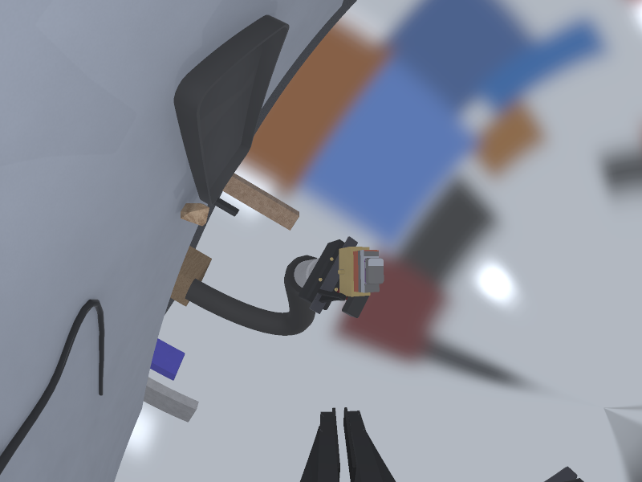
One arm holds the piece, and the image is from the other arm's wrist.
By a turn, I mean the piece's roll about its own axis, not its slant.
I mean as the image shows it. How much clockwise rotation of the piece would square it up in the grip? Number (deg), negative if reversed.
+31
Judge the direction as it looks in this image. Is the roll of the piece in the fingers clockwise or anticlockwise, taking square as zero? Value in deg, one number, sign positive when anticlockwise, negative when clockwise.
+31
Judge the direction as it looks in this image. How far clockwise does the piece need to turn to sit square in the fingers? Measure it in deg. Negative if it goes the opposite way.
+31
